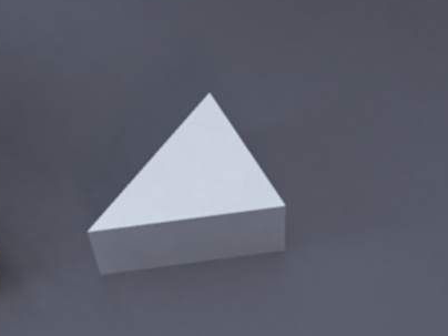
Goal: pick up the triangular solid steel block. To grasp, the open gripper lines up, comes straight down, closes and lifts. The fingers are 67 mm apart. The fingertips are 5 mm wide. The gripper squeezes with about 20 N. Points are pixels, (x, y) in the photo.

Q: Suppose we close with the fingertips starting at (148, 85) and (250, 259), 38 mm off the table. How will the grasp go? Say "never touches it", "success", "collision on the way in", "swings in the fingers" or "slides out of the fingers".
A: never touches it
